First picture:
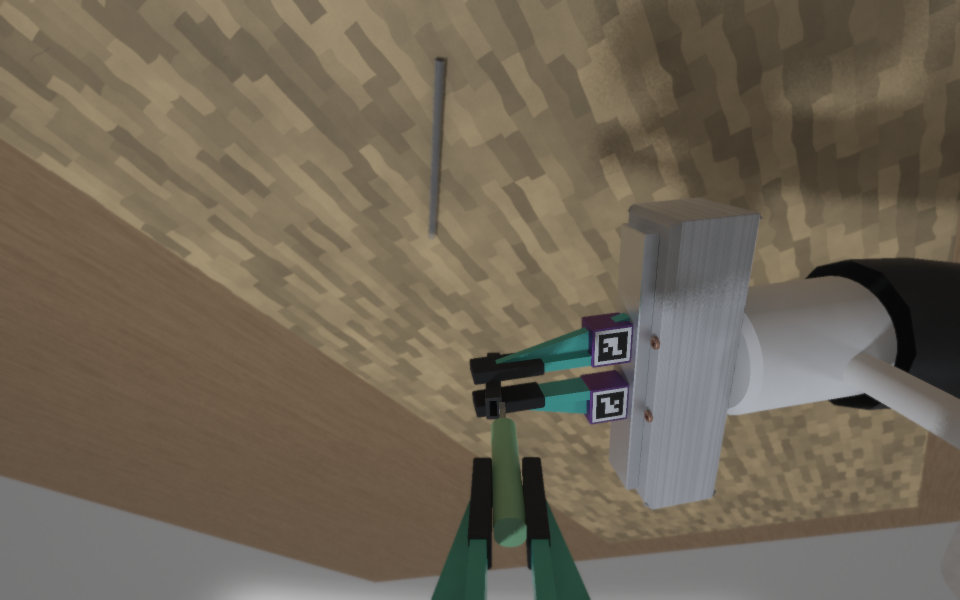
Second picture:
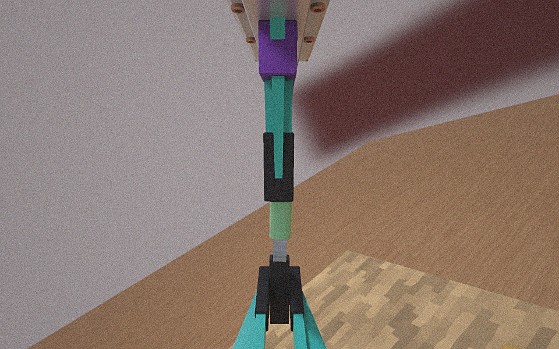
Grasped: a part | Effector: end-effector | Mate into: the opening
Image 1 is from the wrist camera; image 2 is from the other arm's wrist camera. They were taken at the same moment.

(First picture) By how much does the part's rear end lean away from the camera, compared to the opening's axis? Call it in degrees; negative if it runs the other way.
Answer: -1

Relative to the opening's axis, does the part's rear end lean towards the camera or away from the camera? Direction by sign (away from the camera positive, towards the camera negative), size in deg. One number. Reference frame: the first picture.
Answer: -1

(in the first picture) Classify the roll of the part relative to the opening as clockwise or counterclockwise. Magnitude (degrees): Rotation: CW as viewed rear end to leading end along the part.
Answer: Clockwise, 1°

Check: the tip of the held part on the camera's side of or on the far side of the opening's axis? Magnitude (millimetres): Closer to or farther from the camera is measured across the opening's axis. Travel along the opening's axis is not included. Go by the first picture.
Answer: 0 mm
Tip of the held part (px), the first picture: [502, 408]
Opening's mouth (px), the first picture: [493, 408]
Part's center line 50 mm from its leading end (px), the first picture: [509, 515]
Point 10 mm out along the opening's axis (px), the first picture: [493, 425]
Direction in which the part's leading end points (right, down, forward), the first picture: [0.01, -0.36, 0.93]
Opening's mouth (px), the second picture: [279, 257]
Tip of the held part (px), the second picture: [279, 260]
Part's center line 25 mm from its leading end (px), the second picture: [280, 210]
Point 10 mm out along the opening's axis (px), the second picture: [279, 238]
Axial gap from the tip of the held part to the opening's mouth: 0 mm
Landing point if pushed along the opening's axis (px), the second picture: [279, 260]
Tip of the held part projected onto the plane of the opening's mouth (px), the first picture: [502, 408]
